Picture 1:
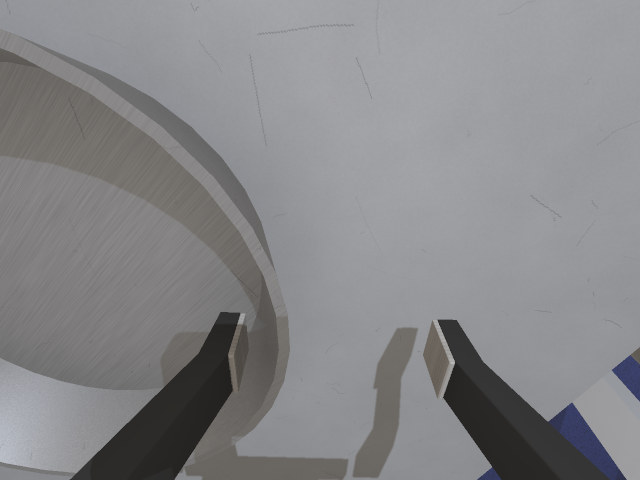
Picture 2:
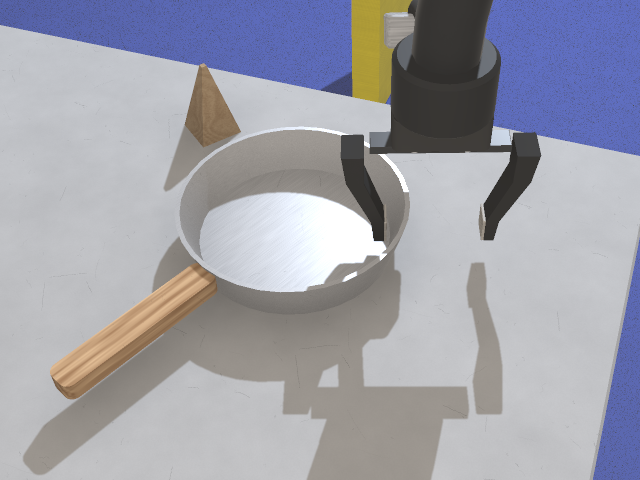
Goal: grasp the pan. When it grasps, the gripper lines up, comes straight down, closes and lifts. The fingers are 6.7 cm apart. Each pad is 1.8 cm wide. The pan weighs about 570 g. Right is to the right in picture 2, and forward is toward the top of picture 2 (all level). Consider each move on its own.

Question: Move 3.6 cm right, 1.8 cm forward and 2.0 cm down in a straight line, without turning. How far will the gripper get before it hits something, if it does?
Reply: About 0.6 cm

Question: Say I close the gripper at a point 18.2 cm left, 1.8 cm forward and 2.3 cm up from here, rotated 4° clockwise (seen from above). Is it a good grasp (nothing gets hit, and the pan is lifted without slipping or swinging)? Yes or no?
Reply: No
